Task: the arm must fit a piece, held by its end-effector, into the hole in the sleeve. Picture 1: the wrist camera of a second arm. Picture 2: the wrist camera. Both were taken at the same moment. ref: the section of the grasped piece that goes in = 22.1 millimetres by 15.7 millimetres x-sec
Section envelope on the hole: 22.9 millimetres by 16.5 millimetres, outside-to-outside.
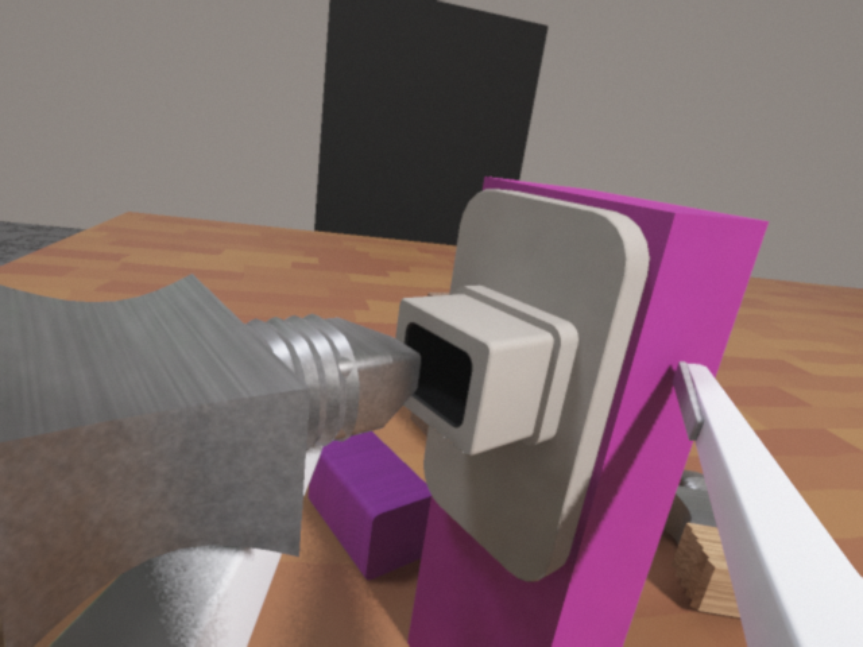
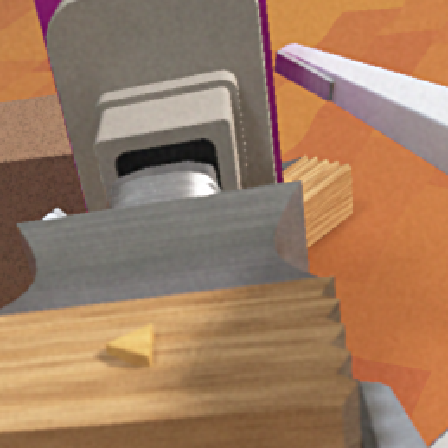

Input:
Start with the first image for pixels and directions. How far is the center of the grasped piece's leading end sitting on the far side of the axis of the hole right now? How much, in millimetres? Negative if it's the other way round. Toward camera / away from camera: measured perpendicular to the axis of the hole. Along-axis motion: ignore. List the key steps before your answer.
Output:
The first image: tip at [402, 363], hole at [432, 372]
The second image: tip at [169, 180], hole at [168, 179]
Let g be the gap along the axis, d the offset away from the first image's camera, and s the offset downward in the first image
s ≈ -3.2 mm
In the first image it looks 5.8 mm out along the axis: 0.8 g + 0.6 d + 0.01 s = 5.8
In the second image it looks 0.1 mm across the axis (right is positive): -0.74 d + 0.67 s = 0.1
Solving: g = 9.6 mm, d = -3.0 mm
Final answer: -3.0
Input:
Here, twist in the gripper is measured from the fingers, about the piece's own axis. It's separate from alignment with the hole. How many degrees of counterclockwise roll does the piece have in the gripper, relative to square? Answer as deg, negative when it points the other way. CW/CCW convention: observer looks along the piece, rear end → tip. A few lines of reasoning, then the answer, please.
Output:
Across its tip, its midline runs from [400, 381] to [405, 344]
Square in the fingers, that would run from [398, 378] to [407, 346]
So it's rolled about 13° counterclockwise
Final answer: 13
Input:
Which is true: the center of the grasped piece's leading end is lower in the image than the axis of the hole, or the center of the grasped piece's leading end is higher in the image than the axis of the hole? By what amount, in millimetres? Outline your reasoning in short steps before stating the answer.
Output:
Tip at [402, 363], hole at [432, 372]
Gap along the axis ≈ 9.6 mm
Pushed straight in, it lands at [438, 357]
Its miss has a component of 14.3 px toward the top of the picture
Scale that way ≈ 4.53 px/mm
Offset = 14.3 / 4.53 = 3.2 mm
Final answer: 3.2 mm higher
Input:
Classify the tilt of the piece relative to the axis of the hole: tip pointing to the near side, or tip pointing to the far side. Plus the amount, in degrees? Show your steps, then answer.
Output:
Tip at [402, 363]
50 mm back along its center line: [126, 409]
If it were straight, that would be at [126, 407]
The difference has a component of 0.2 px to the far side
At about 0.94 px/mm, that's 0.2 / 0.94 = 0.2 mm
Its rear end leans asin(0.2 / 50) = 0° that way
Final answer: 0 deg
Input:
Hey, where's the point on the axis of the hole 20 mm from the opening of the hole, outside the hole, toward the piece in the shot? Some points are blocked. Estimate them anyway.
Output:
[354, 387]
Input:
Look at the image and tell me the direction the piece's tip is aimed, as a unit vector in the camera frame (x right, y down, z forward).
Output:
[0.78, -0.10, 0.61]
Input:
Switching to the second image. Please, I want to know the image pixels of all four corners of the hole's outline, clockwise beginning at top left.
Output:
[115, 155], [212, 139], [221, 201], [128, 215]
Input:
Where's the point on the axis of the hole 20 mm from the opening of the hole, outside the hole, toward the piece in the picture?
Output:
[165, 220]
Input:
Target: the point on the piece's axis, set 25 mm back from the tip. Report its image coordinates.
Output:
[165, 237]
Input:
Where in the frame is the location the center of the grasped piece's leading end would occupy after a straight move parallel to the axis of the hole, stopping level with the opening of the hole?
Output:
[170, 162]
